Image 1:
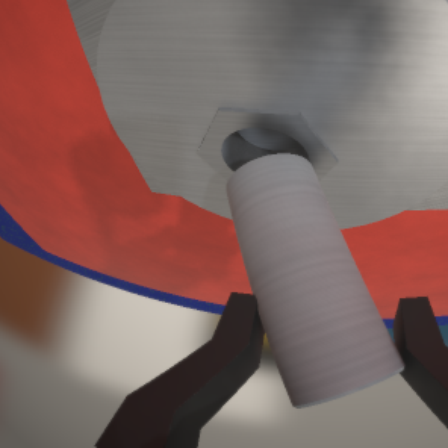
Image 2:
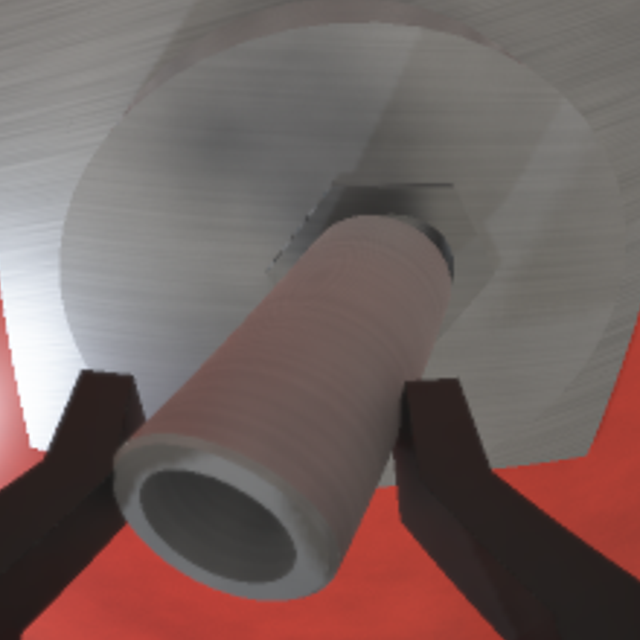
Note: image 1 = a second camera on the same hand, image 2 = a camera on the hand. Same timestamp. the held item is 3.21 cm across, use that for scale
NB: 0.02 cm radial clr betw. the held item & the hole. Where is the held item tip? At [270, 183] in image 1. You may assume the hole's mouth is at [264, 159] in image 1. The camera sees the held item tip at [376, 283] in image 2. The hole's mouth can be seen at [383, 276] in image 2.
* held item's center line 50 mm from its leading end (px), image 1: [319, 317]
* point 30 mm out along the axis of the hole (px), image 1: [251, 232]
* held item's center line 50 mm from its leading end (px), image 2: [286, 426]
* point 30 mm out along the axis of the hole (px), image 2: [403, 358]
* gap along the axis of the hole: 8.0 mm
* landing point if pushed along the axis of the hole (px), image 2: [372, 263]
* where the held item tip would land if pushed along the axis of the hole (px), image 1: [273, 165]
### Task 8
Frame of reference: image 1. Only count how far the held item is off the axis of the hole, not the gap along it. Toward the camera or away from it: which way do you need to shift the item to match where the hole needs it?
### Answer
Toward
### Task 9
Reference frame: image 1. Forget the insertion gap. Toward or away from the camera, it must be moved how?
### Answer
Toward the camera
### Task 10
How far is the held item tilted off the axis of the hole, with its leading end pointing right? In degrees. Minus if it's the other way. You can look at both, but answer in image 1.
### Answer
-22
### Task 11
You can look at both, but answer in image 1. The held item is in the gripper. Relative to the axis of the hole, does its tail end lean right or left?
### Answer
right
